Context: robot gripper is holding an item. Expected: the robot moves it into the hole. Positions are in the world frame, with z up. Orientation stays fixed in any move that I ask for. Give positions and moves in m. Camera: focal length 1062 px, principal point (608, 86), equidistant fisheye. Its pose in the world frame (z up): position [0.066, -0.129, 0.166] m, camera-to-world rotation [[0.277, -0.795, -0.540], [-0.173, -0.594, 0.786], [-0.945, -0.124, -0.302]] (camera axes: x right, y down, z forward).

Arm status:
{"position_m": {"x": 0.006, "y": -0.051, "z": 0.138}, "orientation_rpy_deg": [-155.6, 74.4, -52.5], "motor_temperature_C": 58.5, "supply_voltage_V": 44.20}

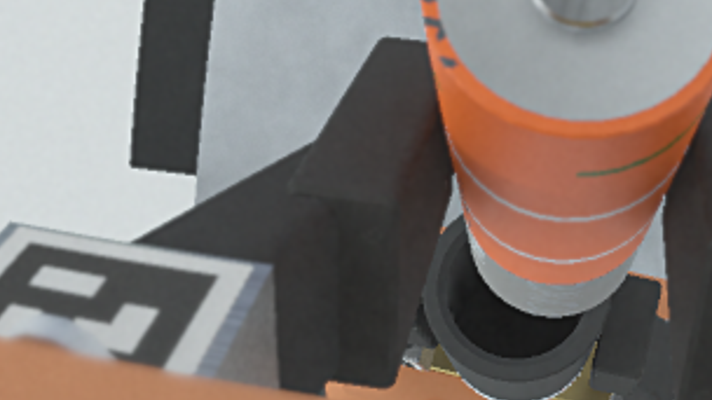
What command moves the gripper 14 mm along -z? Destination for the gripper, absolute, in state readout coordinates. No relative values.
{"x": 0.006, "y": -0.051, "z": 0.124}

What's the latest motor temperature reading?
58.5 C

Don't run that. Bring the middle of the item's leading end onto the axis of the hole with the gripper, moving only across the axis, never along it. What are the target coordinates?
{"x": 0.004, "y": -0.052, "z": 0.143}
